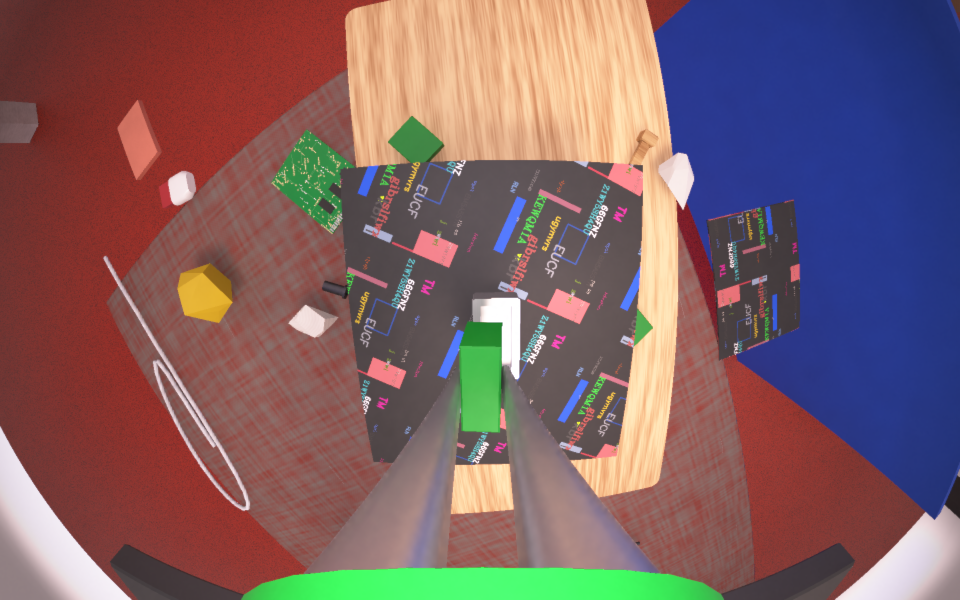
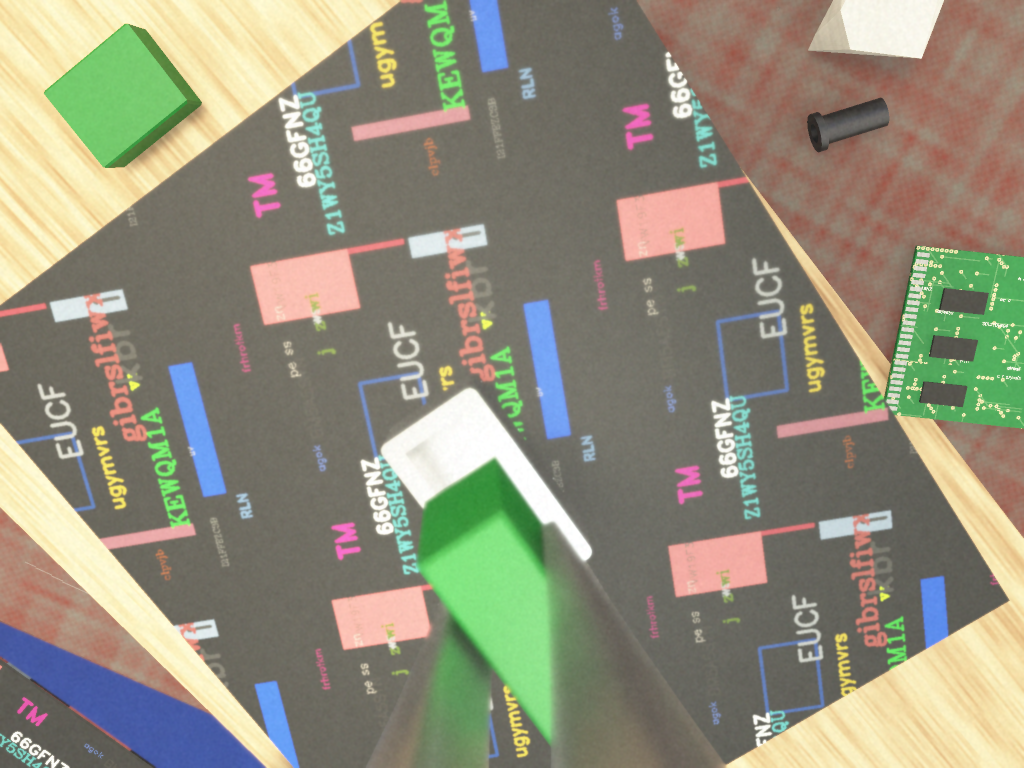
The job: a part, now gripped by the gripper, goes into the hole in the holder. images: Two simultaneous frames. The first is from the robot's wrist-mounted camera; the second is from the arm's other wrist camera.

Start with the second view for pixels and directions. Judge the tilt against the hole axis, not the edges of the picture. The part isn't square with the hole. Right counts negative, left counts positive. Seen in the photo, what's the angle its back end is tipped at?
-3°

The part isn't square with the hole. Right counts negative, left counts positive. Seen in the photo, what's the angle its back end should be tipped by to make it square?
3°

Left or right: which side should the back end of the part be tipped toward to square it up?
Left

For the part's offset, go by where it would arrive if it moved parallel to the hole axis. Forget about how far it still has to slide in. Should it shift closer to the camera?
No

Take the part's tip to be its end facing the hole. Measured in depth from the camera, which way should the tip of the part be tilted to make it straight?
Toward the camera

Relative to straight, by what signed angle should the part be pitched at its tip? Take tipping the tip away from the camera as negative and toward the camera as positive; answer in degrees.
+2°

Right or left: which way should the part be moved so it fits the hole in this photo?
left

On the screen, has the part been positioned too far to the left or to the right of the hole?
It has been positioned too far to the right.
